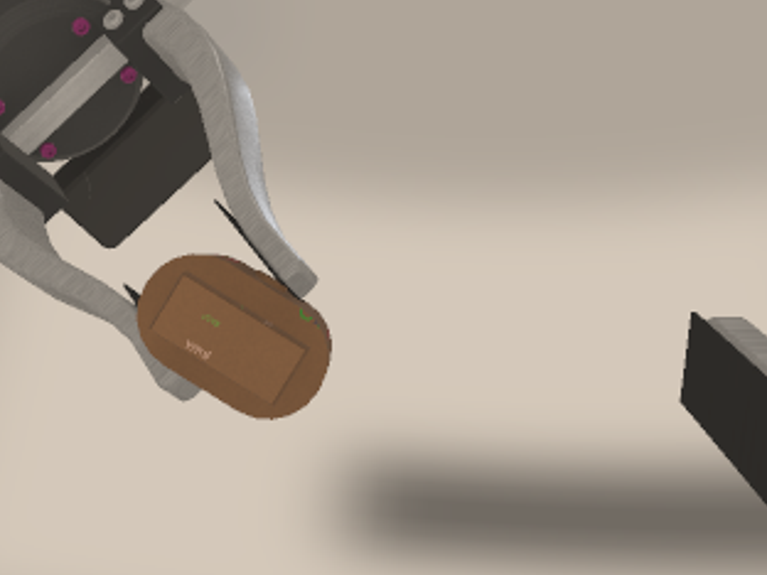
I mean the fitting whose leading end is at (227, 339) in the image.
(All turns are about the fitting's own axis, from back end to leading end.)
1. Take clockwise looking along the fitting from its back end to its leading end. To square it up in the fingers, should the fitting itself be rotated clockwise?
no
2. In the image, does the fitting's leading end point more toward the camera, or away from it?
toward
